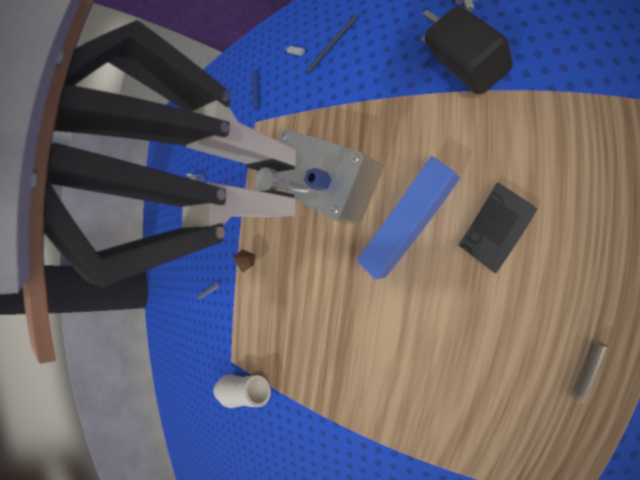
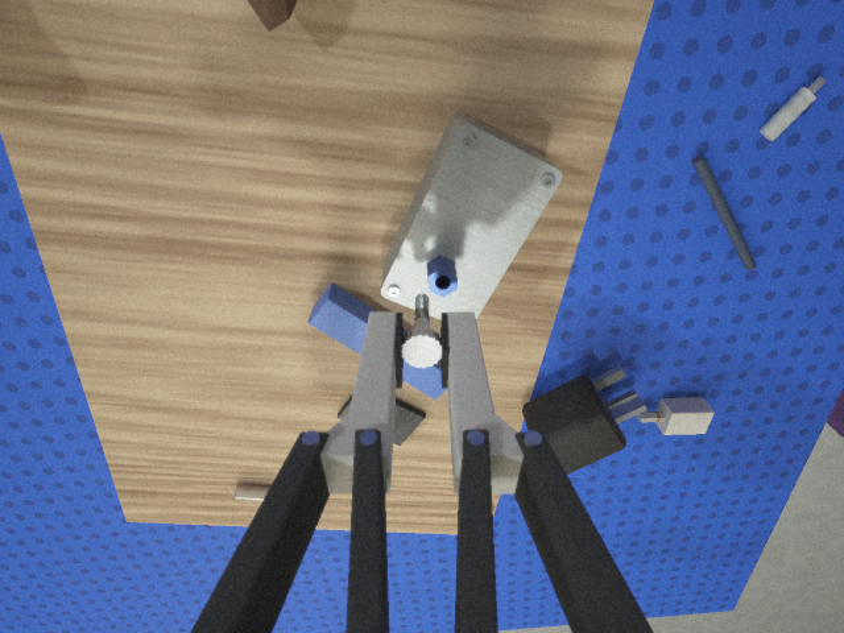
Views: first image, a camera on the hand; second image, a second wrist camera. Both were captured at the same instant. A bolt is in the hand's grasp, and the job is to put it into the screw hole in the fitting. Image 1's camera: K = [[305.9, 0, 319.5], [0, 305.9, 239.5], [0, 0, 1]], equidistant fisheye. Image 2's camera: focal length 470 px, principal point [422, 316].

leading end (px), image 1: [305, 188]
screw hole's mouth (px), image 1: [311, 177]
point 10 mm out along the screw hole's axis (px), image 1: [301, 174]
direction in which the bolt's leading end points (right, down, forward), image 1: [0.60, 0.00, 0.80]
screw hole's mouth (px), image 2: [443, 282]
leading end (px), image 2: [422, 299]
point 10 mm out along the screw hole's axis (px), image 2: [444, 294]
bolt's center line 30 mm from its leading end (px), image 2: [422, 342]
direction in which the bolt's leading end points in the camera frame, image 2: [0.00, -0.54, 0.84]
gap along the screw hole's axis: 8.7 mm
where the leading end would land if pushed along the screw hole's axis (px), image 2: [421, 289]
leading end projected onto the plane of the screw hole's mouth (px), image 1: [314, 191]
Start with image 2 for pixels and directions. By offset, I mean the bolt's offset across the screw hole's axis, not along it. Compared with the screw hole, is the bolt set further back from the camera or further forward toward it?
Further back
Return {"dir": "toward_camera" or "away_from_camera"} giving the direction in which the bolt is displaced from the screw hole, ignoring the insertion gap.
{"dir": "away_from_camera"}
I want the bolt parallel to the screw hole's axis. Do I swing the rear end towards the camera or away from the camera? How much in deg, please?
towards, 1°
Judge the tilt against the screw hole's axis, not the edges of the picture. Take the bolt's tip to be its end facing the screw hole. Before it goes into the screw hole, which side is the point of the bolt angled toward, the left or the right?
It's angled toward the right.
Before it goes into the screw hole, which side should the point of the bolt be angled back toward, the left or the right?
It should be angled back toward the left.
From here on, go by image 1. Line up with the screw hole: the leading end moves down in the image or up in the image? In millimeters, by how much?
up, 7.8 mm
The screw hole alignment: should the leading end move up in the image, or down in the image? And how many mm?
up, 7.8 mm
